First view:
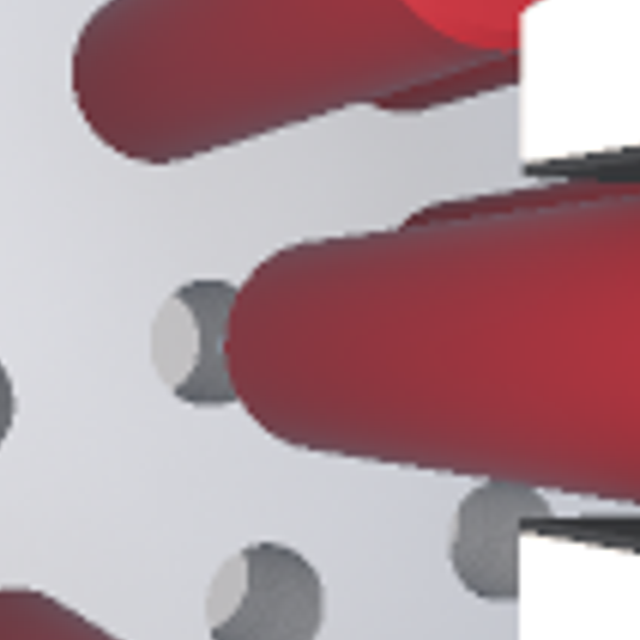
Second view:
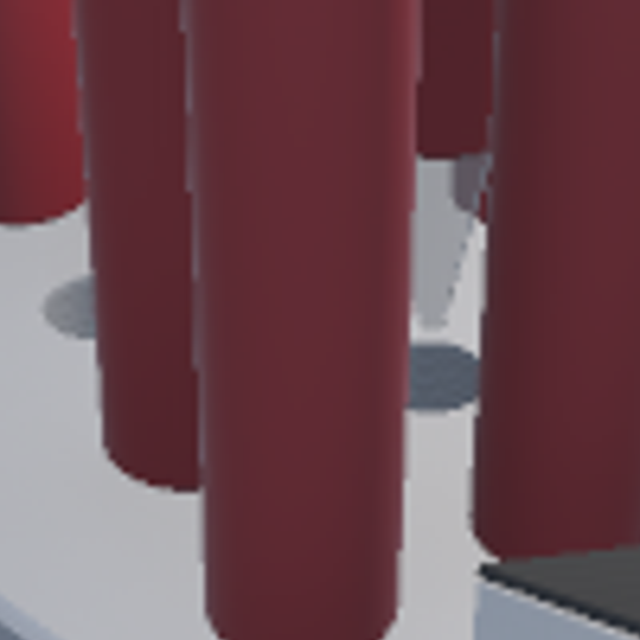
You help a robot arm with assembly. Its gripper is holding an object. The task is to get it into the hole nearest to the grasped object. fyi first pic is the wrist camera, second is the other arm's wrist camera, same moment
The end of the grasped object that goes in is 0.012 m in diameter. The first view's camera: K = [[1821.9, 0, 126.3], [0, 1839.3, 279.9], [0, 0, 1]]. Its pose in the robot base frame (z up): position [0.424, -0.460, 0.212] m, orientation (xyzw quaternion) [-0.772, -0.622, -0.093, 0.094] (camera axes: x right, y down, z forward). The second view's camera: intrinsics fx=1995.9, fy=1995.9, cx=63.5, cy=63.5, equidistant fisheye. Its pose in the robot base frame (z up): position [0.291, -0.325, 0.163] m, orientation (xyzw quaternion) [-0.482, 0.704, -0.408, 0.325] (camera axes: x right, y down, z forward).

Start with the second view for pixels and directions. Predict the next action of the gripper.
It's lined up and straight, so push it straight in.
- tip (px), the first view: x=229, y=344
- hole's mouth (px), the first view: x=210, y=342
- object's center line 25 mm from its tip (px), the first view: x=325, y=345
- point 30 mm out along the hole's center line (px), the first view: x=319, y=344
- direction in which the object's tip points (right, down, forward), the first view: [-0.26, 0.03, 0.96]
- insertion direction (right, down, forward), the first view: [-0.26, 0.03, 0.97]
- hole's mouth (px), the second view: x=428, y=376
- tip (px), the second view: x=431, y=323
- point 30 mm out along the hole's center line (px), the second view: x=438, y=122
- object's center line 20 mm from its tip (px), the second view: x=437, y=152
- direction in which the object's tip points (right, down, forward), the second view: [0.07, 0.89, 0.46]
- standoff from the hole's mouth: 0.7 cm
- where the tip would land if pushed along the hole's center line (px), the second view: x=429, y=375
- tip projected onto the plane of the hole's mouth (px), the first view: x=209, y=343
